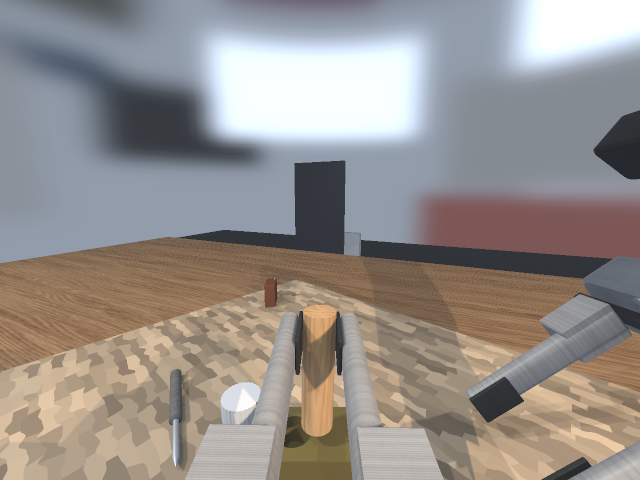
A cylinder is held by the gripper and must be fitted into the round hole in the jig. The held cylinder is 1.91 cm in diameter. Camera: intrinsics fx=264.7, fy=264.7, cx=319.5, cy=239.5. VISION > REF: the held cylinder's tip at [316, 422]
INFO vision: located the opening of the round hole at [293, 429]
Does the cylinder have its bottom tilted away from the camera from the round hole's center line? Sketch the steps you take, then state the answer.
Bottom at [316, 422]
50 mm back along its center line: [318, 346]
If it were straight, that would be at [316, 347]
The difference has a component of 1.4 px away from the camera
At about 0.99 px/mm, that's 1.4 / 0.99 = 1.4 mm
Its upper end leans asin(1.4 / 50) = 2° that way, so its bottom points towards the camera
Answer: No

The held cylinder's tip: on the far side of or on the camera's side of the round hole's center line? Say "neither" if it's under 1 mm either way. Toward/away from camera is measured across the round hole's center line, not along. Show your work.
Bottom at [316, 422], round hole at [293, 429]
Gap along the axis ≈ 9.3 mm
Pushed straight in, it lands at [316, 436]
Its miss has a component of 8.1 px towards the camera
Scale that way ≈ 1.42 px/mm
Offset = 8.1 / 1.42 = 5.7 mm
Answer: Camera's side

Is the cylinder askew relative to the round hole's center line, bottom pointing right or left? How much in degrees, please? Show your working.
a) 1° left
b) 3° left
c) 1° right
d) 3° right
Bottom at [316, 422]
50 mm back along its center line: [318, 346]
If it were straight, that would be at [316, 347]
The difference has a component of 2.3 px right
At about 1.73 px/mm, that's 2.3 / 1.73 = 1.3 mm
Its upper end leans asin(1.3 / 50) = 1° that way, so its bottom points left
Answer: a

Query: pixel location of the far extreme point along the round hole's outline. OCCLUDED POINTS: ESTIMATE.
[294, 414]

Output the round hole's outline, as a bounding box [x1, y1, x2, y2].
[275, 414, 311, 446]

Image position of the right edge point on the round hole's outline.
[311, 428]

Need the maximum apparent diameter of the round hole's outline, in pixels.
37 px

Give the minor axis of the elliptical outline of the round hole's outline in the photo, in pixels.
31 px

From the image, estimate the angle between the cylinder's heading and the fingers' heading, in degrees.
97°
